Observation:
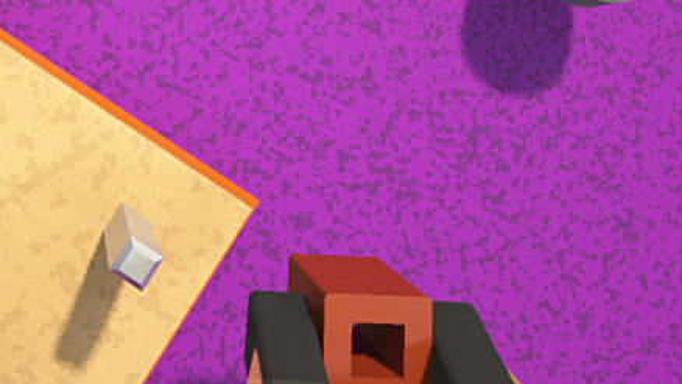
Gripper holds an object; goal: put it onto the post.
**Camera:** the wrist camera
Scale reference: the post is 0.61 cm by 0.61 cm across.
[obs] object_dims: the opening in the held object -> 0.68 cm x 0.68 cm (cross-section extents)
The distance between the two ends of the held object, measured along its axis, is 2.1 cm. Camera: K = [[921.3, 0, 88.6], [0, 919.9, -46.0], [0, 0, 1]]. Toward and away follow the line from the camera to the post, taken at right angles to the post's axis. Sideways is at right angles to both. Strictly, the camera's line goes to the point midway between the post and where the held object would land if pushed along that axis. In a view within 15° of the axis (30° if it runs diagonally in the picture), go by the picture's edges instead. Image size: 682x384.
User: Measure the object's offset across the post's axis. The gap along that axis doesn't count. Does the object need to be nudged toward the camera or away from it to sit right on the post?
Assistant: Toward it

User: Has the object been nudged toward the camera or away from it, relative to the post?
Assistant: Away from it

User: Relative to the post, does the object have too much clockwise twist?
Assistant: No.

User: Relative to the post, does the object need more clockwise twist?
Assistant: Yes.

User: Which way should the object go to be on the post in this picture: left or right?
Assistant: left
